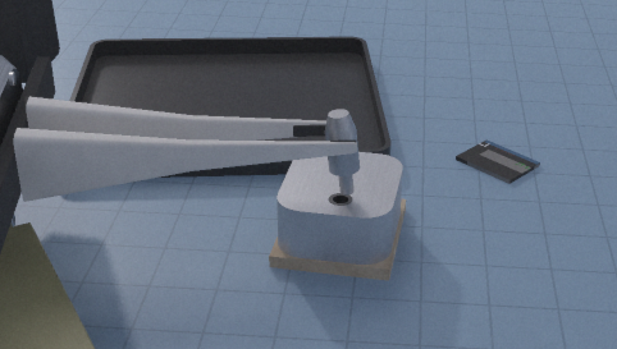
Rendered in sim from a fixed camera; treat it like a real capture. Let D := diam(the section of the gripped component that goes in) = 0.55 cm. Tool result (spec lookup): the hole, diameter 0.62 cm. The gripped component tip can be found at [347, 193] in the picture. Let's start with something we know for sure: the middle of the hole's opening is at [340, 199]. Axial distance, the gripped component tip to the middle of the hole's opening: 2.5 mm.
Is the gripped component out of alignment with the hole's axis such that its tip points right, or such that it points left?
right

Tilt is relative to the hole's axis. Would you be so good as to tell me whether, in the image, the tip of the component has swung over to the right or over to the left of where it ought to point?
It has swung 7° over to the right.

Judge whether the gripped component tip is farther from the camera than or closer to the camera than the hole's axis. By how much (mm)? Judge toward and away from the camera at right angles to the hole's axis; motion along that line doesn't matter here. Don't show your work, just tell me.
1 mm farther

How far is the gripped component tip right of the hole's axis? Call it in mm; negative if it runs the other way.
+3
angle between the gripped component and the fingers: 84°
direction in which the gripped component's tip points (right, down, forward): [0.09, 0.87, 0.48]
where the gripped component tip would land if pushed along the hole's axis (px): [347, 198]
